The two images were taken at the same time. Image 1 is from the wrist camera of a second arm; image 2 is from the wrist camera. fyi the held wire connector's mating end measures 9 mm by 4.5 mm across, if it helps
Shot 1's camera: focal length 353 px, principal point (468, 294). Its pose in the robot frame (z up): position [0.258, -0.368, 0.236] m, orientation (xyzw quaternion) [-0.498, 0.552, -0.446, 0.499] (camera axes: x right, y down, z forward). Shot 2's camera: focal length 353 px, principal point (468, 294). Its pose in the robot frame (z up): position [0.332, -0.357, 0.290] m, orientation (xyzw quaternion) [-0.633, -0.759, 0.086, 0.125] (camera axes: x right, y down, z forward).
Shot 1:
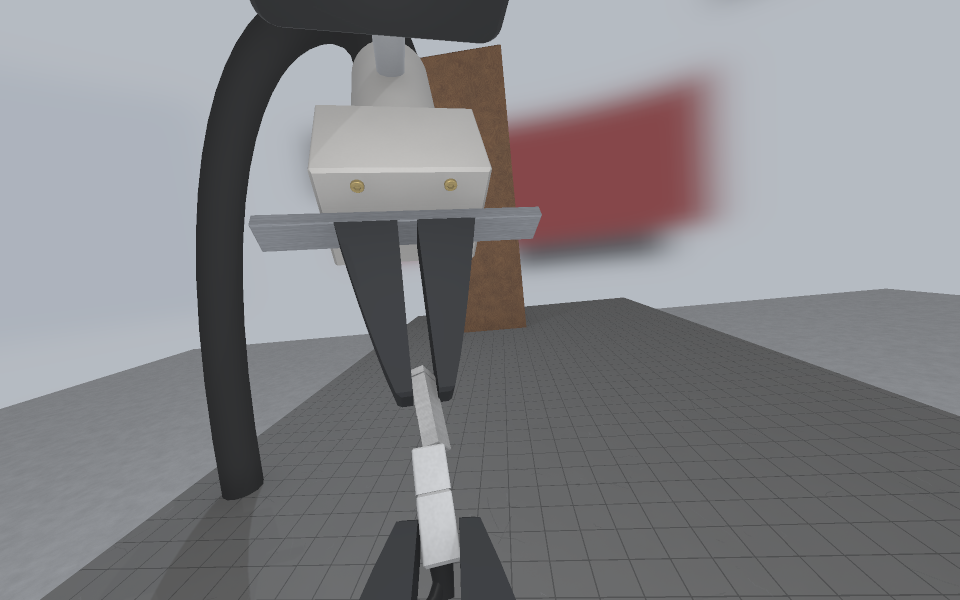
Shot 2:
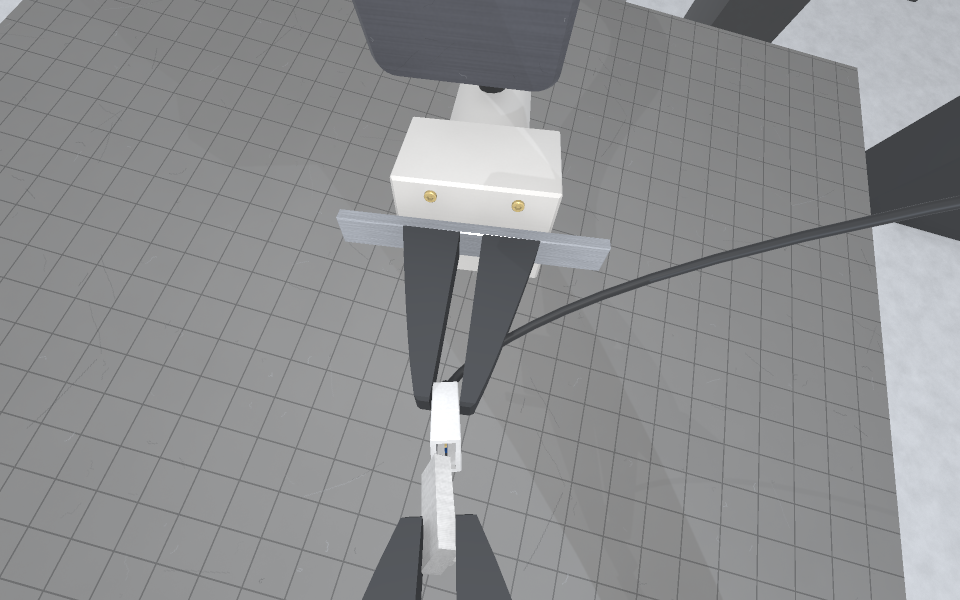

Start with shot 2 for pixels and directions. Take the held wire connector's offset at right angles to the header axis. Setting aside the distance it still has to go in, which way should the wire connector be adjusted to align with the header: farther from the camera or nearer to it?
Nearer

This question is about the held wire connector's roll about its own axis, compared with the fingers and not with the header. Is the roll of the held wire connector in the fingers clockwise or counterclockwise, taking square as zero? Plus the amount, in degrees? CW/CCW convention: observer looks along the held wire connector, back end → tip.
Clockwise, 25°

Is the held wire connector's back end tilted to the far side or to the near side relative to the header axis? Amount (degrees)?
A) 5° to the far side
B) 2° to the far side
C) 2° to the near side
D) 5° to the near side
A

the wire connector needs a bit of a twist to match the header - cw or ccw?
ccw

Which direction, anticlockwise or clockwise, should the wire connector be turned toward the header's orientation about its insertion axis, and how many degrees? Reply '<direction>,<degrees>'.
anticlockwise,25
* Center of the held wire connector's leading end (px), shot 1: (437, 449)
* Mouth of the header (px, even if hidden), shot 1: (427, 451)
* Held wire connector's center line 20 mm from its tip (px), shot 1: (424, 382)
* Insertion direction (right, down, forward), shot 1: [0.20, 0.80, -0.57]
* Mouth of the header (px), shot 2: (446, 456)
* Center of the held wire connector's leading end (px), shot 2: (435, 464)
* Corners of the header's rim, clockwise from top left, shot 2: (435, 444), (455, 443), (455, 468), (437, 469)
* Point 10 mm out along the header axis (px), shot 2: (446, 490)
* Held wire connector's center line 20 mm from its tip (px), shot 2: (439, 547)
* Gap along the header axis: 1 mm
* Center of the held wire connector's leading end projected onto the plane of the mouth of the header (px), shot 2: (435, 462)
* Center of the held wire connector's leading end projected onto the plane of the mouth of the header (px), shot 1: (437, 451)
